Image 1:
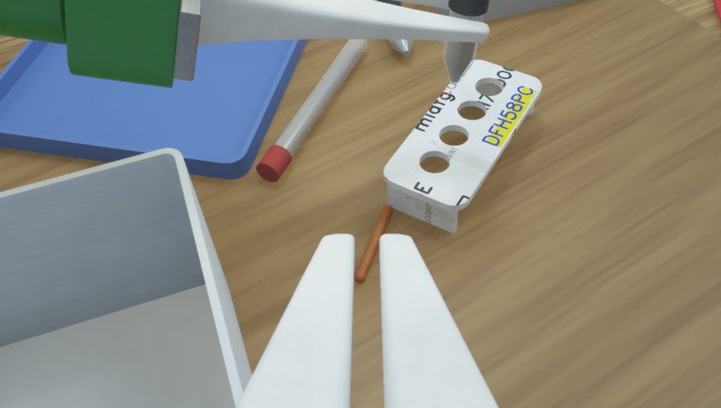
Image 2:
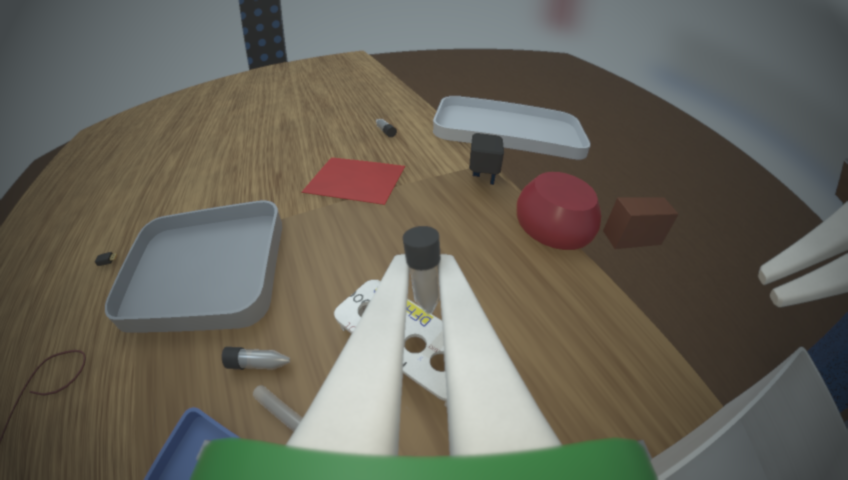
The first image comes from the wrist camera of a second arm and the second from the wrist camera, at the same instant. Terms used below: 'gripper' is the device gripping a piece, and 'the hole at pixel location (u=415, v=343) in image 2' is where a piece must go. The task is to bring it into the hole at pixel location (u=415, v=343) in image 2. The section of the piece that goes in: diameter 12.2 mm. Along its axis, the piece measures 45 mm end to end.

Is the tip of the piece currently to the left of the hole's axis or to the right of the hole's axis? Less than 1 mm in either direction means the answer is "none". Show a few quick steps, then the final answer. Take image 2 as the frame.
Leading end at (429, 312), hole at (415, 343)
Gap along the axis ≈ 36.0 mm
Pushed straight in, it lands at (427, 348)
Its miss has a component of 11.9 px to the right
Scale that way ≈ 1.77 px/mm
Offset = 11.9 / 1.77 = 6.7 mm
Final answer: Right
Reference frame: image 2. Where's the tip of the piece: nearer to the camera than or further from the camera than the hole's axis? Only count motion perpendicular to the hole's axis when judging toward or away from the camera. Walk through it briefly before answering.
Image 2: leading end at (429, 312), hole at (415, 343)
Image 1: leading end at (453, 82), hole at (453, 135)
Let g be the gap along the axis, d the offset away from image 2's camera, and s the offset to the right in image 2
s ≈ 6.7 mm
In image 2 it looks 14.9 mm out along the axis: 0.49 g + 0.87 d - 0.03 s = 14.9
In image 1 it looks 20.7 mm out along the axis: 0.72 g + 0.15 d - 0.68 s = 20.7
Solving: g = 35.6 mm, d = -2.7 mm
Final answer: Nearer
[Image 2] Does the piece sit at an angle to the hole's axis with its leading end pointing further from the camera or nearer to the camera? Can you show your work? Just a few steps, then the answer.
Leading end at (429, 312)
30 mm back along its center line: (423, 264)
If it were straight, that would be at (431, 271)
The difference has a component of 6.9 px further from the camera
At about 1.79 px/mm, that's 6.9 / 1.79 = 3.9 mm
Its rear end leans asin(3.9 / 30) = 7° that way, so its leading end points nearer to the camera
Final answer: Nearer
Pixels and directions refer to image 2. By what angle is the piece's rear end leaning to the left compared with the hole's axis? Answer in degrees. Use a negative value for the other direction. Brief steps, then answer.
Leading end at (429, 312)
30 mm back along its center line: (423, 264)
If it were straight, that would be at (431, 271)
The difference has a component of 7.7 px to the left
At about 2.4 px/mm, that's 7.7 / 2.4 = 3.2 mm
Its rear end leans asin(3.2 / 30) = 6° that way, so its leading end points to the right
Final answer: 6
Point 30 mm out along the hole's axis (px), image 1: (457, 82)
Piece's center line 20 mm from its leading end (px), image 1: (462, 38)
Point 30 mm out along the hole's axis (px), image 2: (415, 314)
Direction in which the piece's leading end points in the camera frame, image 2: [0.08, 0.81, 0.58]
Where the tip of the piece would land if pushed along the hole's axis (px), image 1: (450, 146)
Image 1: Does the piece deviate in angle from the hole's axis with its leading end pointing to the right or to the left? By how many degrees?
6° left
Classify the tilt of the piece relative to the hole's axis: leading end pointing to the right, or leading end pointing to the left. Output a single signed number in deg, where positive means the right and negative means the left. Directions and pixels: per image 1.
-6
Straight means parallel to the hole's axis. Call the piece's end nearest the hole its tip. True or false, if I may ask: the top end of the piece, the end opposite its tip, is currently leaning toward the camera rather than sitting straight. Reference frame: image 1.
False
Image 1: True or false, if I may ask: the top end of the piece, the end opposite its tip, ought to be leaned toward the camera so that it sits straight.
True
